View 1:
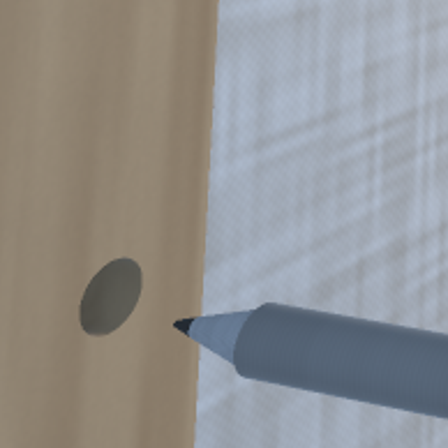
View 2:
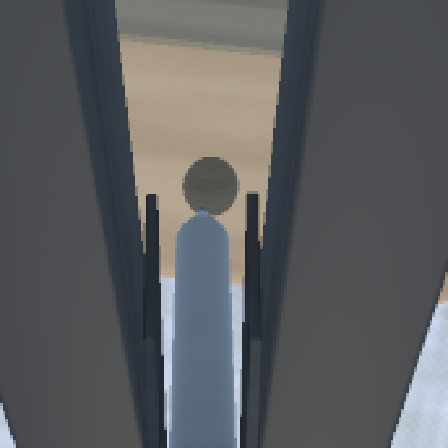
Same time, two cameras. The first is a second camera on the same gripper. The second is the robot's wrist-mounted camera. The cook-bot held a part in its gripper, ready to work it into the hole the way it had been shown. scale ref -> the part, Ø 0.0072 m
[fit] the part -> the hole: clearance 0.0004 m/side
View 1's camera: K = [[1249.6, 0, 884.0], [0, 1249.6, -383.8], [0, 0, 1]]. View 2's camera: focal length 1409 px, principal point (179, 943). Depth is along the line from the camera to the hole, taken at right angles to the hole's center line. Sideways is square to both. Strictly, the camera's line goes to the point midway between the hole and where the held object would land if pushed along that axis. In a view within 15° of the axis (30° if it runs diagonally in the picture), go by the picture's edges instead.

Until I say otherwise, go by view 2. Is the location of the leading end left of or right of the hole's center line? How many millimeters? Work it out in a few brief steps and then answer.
Leading end at (202, 210), hole at (210, 187)
Gap along the axis ≈ 10.2 mm
Pushed straight in, it lands at (202, 182)
Its miss has a component of 8.5 px left
Scale that way ≈ 6.95 px/mm
Offset = 8.5 / 6.95 = 1.2 mm
Final answer: left, 1.2 mm

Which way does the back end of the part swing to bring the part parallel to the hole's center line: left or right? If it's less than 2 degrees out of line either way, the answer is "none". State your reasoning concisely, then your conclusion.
Leading end at (202, 210)
50 mm back along its center line: (202, 378)
If it were straight, that would be at (202, 378)
The difference has a component of 0.0 px left
At about 8.71 px/mm, that's 0.0 / 8.71 = 0.0 mm
Its back end leans asin(0.0 / 50) = 0° that way
Final answer: none

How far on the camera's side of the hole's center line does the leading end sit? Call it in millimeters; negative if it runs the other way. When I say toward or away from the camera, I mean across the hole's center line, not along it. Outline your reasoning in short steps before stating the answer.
View 2: leading end at (202, 210), hole at (210, 187)
View 1: leading end at (176, 323), hole at (111, 296)
Let g be the gap along the axis, d the offset away from view 2's camera, and s the offset to the right in view 2
s ≈ -1.2 mm
In view 2 it looks 2.8 mm out along the axis: 0.33 g + 0.94 d + 0.01 s = 2.8
In view 1 it looks 7.4 mm out along the axis: 0.71 g + 0.58 d - 0.41 s = 7.4
Solving: g = 10.2 mm, d = -0.6 mm
Final answer: 0.6

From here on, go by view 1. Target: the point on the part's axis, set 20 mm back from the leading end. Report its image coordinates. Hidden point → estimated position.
(320, 351)

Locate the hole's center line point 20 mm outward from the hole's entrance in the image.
(249, 322)

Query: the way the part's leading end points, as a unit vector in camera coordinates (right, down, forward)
[-0.95, 0.03, 0.32]

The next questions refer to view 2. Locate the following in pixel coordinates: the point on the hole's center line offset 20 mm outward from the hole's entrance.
(211, 242)

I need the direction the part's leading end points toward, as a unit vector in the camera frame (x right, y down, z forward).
[0.01, -0.74, 0.68]

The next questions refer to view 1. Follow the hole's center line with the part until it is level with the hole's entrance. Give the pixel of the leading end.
(107, 310)
